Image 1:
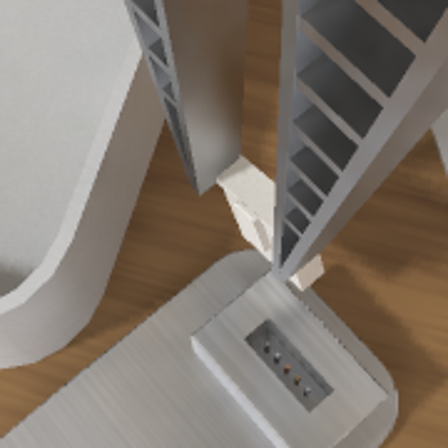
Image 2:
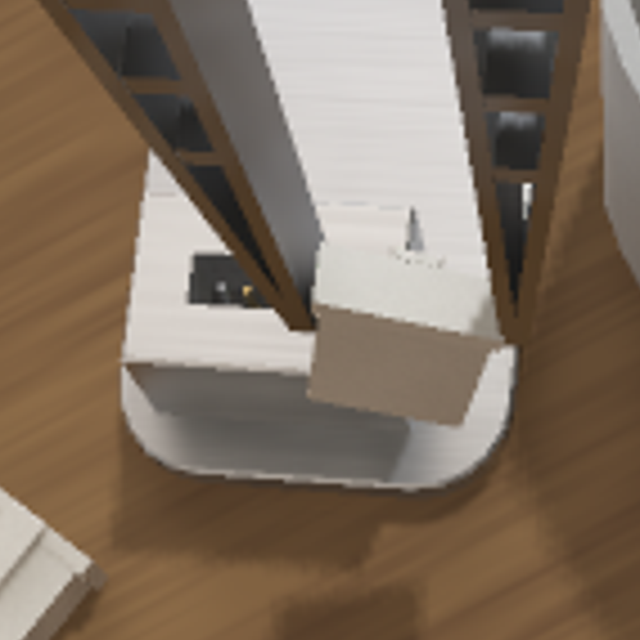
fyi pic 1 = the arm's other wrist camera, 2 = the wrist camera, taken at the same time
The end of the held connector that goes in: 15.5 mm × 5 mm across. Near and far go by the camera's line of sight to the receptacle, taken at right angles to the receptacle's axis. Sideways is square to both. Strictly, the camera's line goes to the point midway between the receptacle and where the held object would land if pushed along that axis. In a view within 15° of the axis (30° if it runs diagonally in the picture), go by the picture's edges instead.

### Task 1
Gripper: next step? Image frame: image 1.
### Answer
Swing the held connector's rear end 14 degrees right and 8 degrees towards the camera, pivoting on its lower end. Shift the held connector 4.4 mm right and 17.8 mm towards the camera. Then slide it straight in.
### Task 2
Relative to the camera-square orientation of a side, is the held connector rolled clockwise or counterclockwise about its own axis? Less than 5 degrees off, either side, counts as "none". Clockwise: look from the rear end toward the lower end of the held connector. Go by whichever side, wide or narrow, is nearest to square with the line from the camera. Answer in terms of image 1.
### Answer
Counterclockwise
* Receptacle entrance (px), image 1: [288, 364]
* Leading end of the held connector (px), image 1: [283, 254]
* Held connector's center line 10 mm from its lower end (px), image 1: [272, 224]
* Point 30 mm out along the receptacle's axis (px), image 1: [300, 318]
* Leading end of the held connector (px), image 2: [386, 391]
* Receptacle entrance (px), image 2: [266, 282]
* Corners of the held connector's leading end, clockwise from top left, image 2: [312, 352], [465, 382], [460, 429], [306, 399]
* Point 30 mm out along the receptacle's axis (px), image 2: [180, 89]
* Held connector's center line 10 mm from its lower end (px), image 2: [400, 341]
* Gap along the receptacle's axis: 2.3 mm
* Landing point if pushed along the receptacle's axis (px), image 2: [390, 401]
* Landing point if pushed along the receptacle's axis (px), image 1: [282, 258]
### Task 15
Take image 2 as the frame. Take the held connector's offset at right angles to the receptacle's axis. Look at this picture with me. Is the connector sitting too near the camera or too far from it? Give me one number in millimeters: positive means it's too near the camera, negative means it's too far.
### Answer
+16.9 mm
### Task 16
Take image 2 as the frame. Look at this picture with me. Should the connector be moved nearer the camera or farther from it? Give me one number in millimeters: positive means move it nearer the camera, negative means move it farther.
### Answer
-16.9 mm
